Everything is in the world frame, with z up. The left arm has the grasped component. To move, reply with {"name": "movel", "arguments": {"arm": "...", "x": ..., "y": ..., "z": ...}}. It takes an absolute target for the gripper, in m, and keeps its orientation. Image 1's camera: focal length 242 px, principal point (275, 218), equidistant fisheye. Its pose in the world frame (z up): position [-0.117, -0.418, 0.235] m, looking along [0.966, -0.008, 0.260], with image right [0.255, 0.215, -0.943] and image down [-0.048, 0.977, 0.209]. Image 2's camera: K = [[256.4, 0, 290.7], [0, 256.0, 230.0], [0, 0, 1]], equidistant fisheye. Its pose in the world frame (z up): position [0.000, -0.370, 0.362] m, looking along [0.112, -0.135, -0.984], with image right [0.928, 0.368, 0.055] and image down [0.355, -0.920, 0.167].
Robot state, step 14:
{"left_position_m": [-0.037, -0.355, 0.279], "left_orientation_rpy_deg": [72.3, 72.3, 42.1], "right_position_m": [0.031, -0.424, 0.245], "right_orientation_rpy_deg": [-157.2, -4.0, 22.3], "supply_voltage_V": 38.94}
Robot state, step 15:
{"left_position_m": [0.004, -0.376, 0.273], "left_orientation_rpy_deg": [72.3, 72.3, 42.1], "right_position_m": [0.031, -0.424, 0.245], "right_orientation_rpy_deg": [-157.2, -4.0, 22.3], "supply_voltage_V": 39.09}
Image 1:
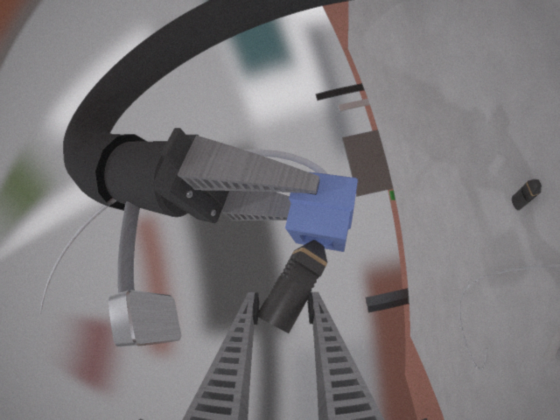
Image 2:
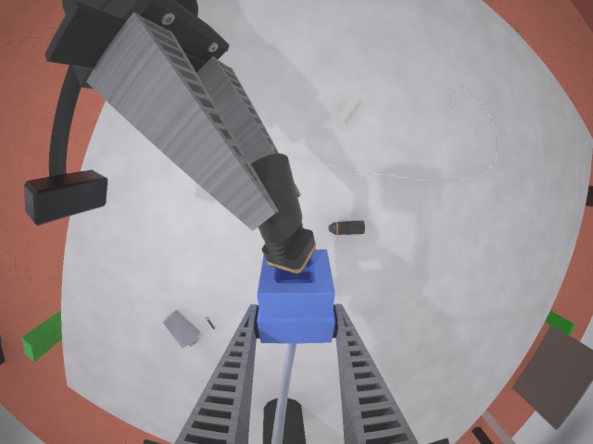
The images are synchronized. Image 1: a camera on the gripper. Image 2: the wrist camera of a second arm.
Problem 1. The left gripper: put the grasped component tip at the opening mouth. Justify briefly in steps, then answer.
Now at [0.004, -0.376, 0.273]
Move by [0.000, -0.001, 0.000]
x: 0.004 + 0.000 = 0.004
y: -0.376 - 0.001 = -0.377
z: 0.273 + 0.000 = 0.273
=> {"name": "movel", "arguments": {"arm": "left", "x": 0.004, "y": -0.377, "z": 0.273}}
